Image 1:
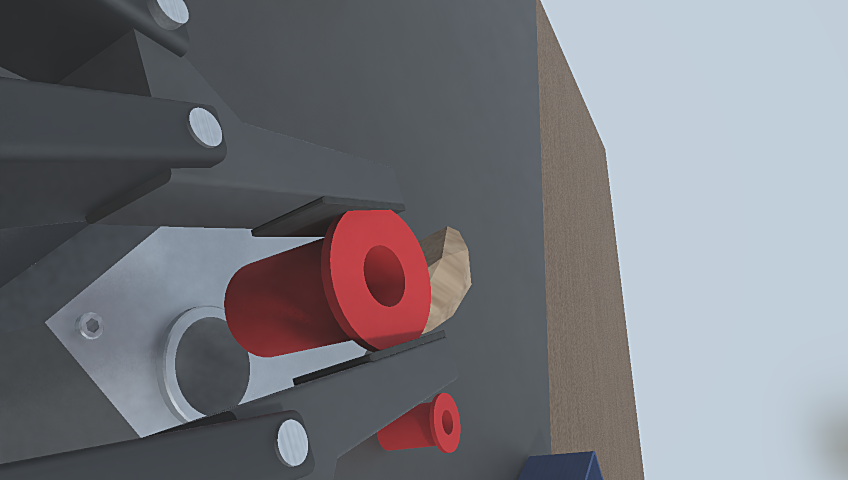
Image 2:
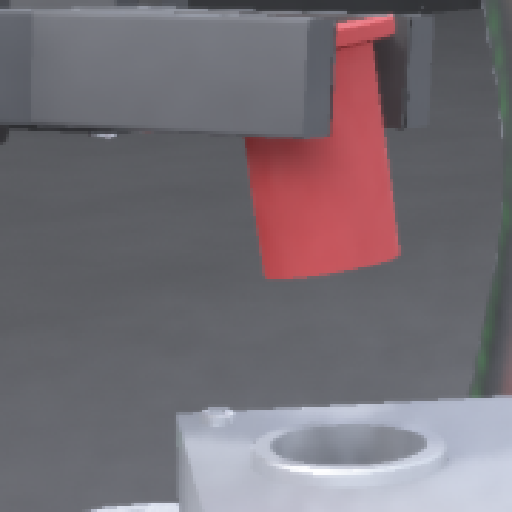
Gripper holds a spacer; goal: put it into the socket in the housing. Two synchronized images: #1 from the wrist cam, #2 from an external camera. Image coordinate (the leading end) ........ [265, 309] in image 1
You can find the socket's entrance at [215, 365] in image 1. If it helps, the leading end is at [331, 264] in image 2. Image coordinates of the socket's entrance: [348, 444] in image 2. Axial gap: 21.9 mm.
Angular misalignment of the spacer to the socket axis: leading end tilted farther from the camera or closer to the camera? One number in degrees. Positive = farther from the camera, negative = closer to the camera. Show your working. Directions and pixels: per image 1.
If it were straight, the spacer would be seen about 49° from end-on
It's seen about 40° from end-on
Its back end leans 49 - 40 = 9° closer to the camera, so its leading end points farther from the camera
So: 9

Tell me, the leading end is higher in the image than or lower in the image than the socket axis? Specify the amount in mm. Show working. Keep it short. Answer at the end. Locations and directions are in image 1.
Leading end at [265, 309], socket at [215, 365]
Gap along the axis ≈ 21.9 mm
Pushed straight in, it lands at [184, 328]
Its miss has a component of 43.2 px up in the image
Scale that way ≈ 4.78 px/mm
Offset = 43.2 / 4.78 = 9.0 mm
So: Higher, 9.0 mm

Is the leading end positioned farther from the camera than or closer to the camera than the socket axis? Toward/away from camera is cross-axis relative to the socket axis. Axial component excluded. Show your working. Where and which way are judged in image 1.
Image 1: leading end at [265, 309], socket at [215, 365]
Image 2: leading end at [331, 264], socket at [348, 444]
Let g be the gap along the axis, d the offset away from image 1's camera, and s the offset downward in image 1
s ≈ -9.0 mm
In image 1 it looks 10.4 mm out along the axis: 0.7 g + 0.71 d + 0.03 s = 10.4
In image 2 it looks 24.0 mm out along the axis: 0.97 g - 0.11 d - 0.24 s = 24.0
Solving: g = 21.8 mm, d = -6.4 mm
So: Closer
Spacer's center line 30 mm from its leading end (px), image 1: [383, 276]
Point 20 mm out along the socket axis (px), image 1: [287, 351]
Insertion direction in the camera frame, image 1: [-0.87, 0.23, 0.43]
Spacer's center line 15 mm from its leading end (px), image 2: [316, 152]
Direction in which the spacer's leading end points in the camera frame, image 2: [0.17, 0.94, 0.30]
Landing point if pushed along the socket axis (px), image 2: [332, 423]

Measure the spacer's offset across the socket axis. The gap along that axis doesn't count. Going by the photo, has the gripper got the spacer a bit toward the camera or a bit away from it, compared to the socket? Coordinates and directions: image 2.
A bit away from the camera, 10.9 mm.
